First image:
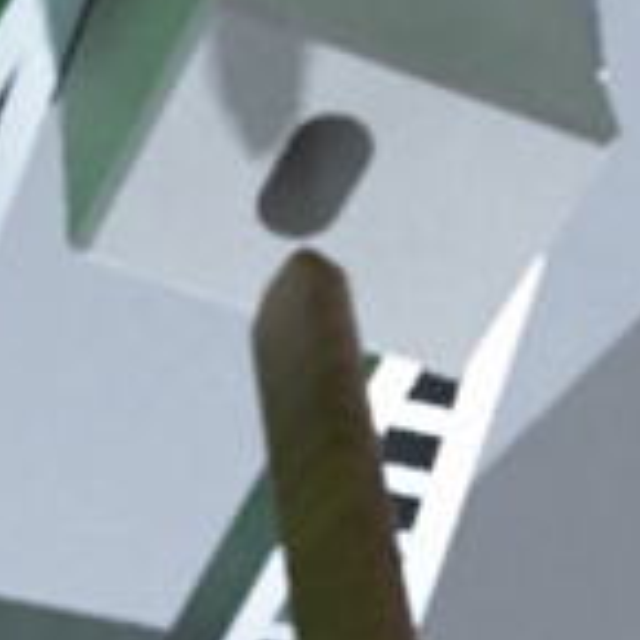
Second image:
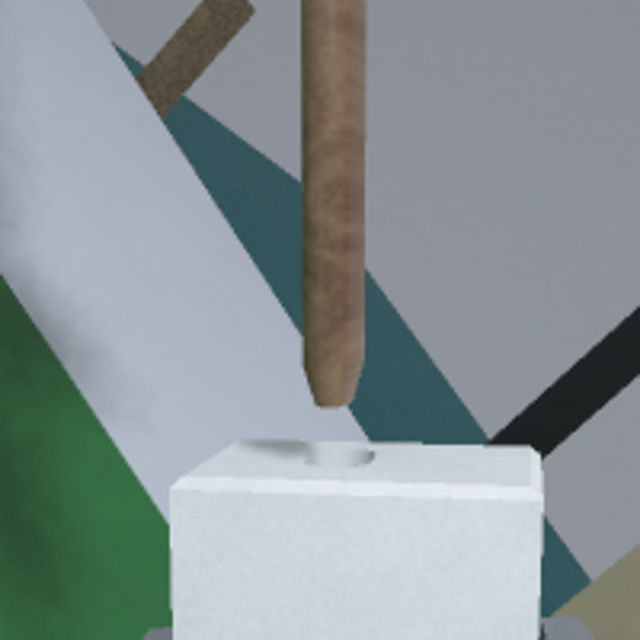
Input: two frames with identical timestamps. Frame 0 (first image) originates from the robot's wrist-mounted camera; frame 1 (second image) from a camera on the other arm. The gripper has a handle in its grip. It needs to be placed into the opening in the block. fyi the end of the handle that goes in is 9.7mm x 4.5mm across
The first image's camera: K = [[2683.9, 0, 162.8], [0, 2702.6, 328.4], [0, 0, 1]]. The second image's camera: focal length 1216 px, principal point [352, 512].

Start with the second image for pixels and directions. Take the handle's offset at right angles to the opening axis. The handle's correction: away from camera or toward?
Away from the camera.
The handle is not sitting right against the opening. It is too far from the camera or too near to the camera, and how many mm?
Too near to the camera, by 5.0 mm.
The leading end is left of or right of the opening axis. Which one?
Left
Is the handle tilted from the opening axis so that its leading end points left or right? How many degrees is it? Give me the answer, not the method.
0.0°
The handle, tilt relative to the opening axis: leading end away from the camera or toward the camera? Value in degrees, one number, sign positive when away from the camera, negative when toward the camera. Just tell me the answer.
0.0
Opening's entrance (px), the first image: [314, 177]
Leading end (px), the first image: [293, 276]
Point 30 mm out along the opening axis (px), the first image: [363, 437]
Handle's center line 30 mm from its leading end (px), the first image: [340, 552]
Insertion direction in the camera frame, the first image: [-0.06, -0.62, 0.79]
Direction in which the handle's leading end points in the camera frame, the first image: [-0.06, -0.62, 0.79]
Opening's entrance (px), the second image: [341, 457]
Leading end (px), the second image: [333, 404]
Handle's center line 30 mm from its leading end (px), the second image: [334, 79]
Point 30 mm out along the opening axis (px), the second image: [342, 153]
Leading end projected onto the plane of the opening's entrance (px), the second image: [333, 465]
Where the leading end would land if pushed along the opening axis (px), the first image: [285, 228]
